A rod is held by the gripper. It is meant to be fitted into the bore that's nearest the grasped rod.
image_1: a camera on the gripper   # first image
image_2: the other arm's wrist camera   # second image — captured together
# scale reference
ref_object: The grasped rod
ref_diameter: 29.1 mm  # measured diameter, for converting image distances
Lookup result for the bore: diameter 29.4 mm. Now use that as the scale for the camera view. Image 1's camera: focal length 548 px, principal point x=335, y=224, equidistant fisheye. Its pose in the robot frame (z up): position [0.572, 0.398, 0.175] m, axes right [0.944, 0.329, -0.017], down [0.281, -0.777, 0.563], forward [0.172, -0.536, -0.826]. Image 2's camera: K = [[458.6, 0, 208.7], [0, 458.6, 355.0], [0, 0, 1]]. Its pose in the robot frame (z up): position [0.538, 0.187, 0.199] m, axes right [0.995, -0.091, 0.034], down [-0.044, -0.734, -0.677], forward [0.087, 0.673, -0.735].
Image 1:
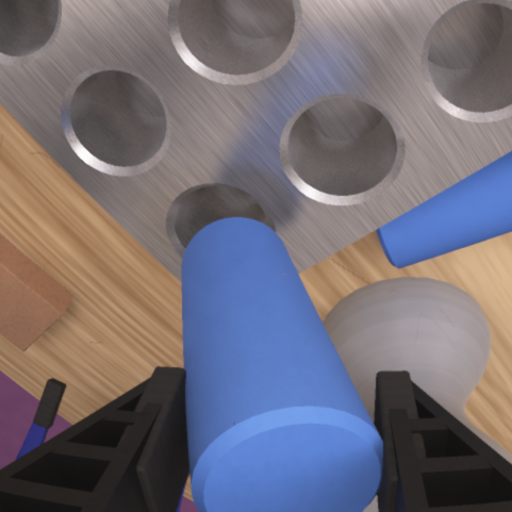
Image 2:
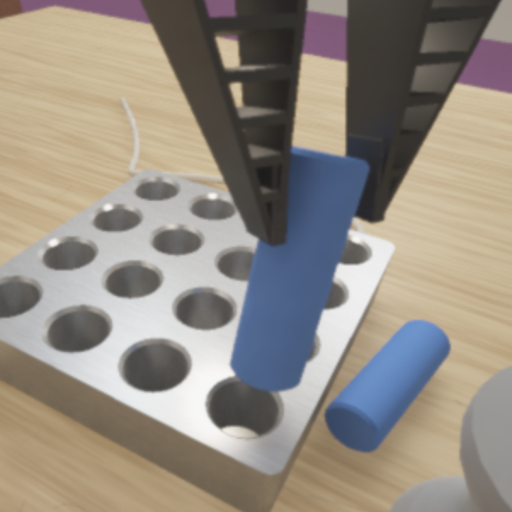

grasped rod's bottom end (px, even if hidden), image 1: x=235, y=266
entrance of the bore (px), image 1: x=220, y=232
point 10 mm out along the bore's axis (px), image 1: x=213, y=252
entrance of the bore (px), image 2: x=244, y=405
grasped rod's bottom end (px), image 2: x=264, y=374
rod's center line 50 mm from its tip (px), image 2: x=298, y=250
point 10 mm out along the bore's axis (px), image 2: x=246, y=390
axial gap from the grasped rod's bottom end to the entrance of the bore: 16 mm
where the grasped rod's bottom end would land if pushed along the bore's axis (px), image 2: x=259, y=399
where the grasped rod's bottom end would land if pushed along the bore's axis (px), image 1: x=244, y=231
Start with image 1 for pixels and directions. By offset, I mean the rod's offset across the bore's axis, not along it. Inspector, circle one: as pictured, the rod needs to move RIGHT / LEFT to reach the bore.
Left
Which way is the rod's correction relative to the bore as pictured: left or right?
Left
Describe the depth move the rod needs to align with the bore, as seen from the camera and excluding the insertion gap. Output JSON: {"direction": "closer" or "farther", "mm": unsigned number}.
{"direction": "farther", "mm": 3}
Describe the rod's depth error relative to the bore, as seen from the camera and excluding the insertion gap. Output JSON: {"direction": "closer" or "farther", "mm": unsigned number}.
{"direction": "closer", "mm": 3}
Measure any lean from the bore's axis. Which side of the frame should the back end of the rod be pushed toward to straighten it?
Left
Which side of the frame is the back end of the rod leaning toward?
Right
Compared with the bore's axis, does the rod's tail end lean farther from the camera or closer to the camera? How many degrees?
closer, 19°
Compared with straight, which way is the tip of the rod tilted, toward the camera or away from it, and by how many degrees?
Away from the camera, 19°
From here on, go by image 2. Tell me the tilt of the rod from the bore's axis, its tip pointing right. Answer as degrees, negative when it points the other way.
-5
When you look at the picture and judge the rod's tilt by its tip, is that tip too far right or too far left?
The tip is too far left.
